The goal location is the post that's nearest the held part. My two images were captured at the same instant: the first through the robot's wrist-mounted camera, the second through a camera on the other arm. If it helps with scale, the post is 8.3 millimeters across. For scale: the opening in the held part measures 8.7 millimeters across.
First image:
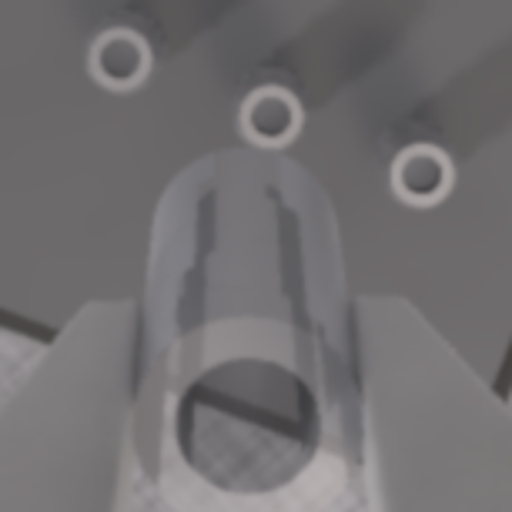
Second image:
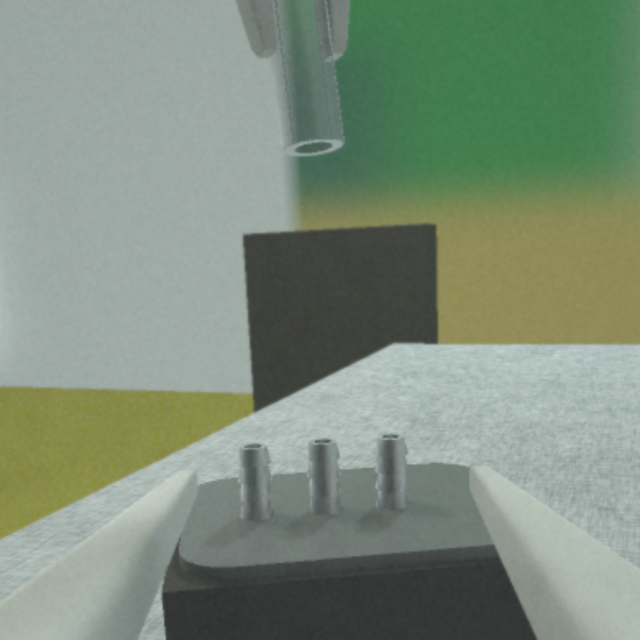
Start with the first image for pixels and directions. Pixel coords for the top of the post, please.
(271, 116)
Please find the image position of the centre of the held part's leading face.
(244, 235)
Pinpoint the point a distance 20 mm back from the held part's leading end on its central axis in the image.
(246, 325)
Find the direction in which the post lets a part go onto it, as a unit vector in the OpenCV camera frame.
[0.04, -0.11, 0.99]
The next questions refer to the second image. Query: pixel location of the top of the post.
(322, 441)
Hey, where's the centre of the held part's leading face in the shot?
(313, 147)
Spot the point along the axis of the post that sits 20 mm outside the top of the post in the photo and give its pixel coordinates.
(318, 358)
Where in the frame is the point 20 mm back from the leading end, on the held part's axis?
(301, 56)
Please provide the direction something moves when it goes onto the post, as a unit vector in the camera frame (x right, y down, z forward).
[0.05, 0.98, 0.21]
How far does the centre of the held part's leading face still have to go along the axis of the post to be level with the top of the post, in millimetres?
67.4 mm
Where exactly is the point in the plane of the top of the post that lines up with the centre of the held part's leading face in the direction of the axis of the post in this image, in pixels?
(326, 438)
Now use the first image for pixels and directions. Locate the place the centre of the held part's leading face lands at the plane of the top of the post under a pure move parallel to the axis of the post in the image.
(252, 132)
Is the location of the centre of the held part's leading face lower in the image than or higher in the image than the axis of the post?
Lower
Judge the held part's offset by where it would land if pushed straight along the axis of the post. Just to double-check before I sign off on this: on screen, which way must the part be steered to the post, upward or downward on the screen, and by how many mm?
Upward, 1.6 mm
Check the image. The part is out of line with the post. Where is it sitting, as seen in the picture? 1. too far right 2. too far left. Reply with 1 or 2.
2
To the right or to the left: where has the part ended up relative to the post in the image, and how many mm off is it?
To the left, 1.9 mm
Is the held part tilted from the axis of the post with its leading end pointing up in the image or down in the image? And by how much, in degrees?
8 deg up
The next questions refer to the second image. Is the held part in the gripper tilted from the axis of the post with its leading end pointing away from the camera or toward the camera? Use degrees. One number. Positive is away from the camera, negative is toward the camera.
-7
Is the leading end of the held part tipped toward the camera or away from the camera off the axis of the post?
Toward
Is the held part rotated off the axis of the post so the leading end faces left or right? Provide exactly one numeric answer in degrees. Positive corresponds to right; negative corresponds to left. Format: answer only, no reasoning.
5
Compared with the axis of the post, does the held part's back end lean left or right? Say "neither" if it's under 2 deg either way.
Left
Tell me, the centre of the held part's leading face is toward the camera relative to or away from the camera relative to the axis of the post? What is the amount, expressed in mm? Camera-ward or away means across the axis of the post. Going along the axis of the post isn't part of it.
2.3 mm away
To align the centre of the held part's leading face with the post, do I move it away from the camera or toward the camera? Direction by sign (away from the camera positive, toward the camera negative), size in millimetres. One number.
-2.3
